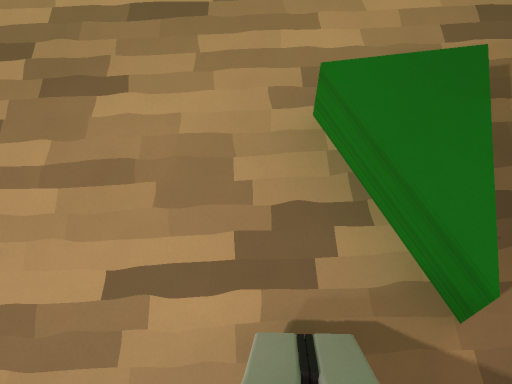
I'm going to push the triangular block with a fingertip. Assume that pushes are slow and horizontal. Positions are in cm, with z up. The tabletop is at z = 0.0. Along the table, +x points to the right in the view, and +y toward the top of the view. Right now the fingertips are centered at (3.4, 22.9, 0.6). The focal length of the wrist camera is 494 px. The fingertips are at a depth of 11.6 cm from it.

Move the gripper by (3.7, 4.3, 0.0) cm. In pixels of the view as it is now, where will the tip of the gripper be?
(431, 200)

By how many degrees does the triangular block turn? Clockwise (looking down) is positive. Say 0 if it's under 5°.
-34
